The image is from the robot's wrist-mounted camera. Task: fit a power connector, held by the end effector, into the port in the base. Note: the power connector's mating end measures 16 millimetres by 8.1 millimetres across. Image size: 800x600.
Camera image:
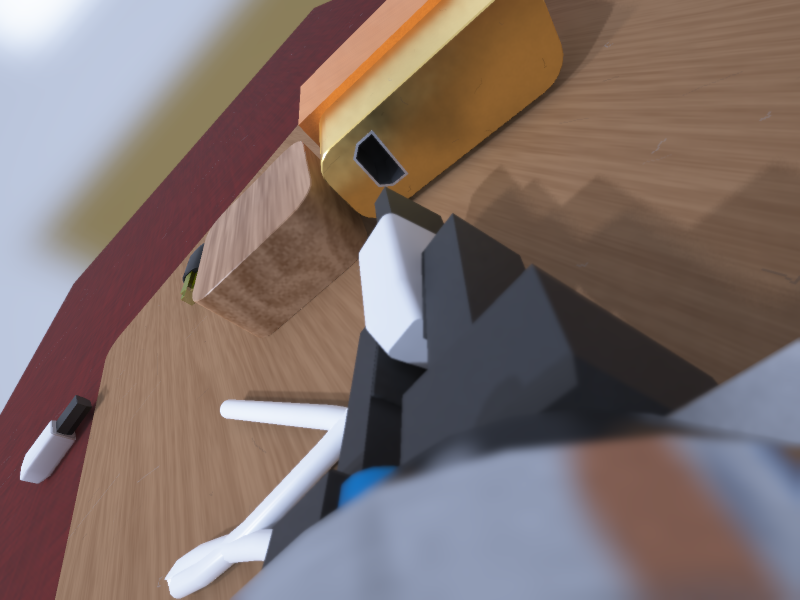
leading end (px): (404, 214)
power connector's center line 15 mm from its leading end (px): (414, 248)
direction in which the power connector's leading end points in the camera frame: [-0.13, -0.65, 0.75]
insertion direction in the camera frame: [-0.16, -0.67, 0.72]
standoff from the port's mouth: 33.8 mm
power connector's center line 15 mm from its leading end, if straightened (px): (416, 250)
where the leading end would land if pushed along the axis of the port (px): (385, 157)
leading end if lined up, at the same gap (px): (395, 221)
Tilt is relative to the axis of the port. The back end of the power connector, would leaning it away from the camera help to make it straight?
Yes
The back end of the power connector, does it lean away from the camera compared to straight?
No
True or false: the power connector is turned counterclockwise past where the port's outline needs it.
True
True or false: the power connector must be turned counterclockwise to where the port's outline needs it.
False
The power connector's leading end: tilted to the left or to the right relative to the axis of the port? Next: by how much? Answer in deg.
1 deg right
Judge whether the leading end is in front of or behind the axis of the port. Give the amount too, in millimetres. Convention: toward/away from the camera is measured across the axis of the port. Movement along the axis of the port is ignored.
1.2 mm in front
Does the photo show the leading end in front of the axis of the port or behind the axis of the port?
in front
